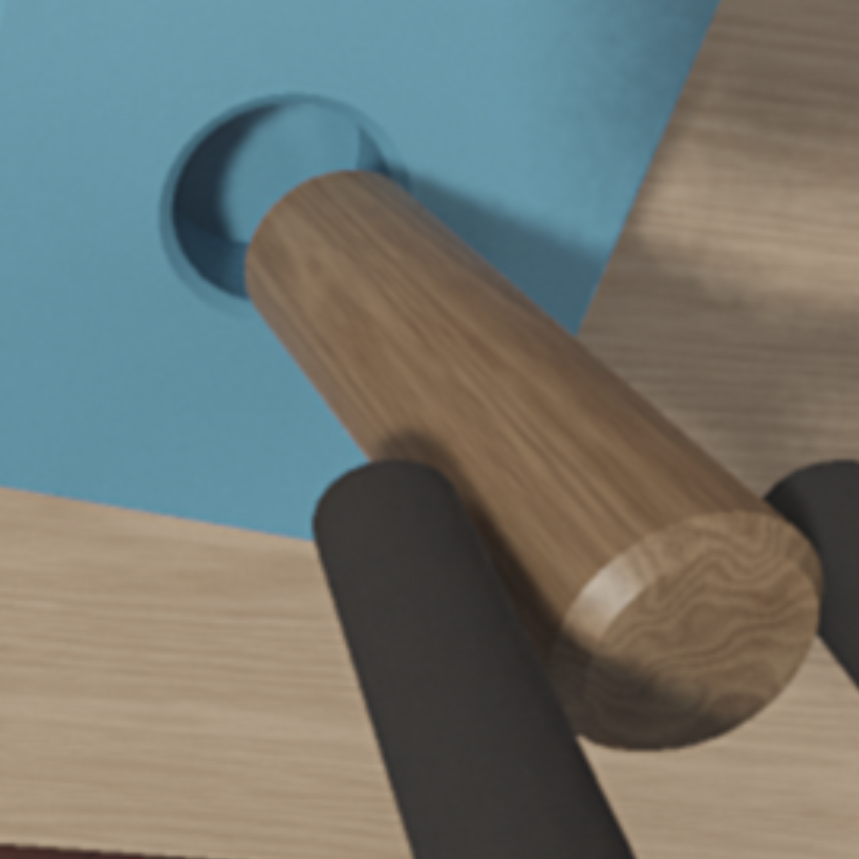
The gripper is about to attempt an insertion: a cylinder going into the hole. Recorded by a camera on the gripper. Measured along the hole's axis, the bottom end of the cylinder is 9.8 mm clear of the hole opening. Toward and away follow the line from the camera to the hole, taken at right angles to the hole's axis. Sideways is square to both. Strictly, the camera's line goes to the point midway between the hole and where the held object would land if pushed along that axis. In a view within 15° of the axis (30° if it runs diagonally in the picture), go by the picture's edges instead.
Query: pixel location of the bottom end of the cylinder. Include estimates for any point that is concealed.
(329, 250)

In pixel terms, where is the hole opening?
(284, 212)

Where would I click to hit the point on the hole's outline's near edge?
(241, 118)

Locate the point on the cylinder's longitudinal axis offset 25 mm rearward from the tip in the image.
(417, 346)

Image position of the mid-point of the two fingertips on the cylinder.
(600, 511)

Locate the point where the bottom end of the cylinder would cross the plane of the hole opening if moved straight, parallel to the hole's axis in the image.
(314, 218)

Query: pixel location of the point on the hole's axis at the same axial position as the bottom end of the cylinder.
(298, 244)

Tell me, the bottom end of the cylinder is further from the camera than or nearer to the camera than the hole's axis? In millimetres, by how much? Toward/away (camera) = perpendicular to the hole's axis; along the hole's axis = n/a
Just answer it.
2.7 mm further

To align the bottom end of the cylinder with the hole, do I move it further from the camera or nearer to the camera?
Nearer

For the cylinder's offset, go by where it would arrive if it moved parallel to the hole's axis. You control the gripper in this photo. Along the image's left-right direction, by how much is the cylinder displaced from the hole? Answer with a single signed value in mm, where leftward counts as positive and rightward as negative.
-3.2 mm

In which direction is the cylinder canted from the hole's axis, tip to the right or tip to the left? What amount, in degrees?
10 deg left

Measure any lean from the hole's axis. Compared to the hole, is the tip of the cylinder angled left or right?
Left.
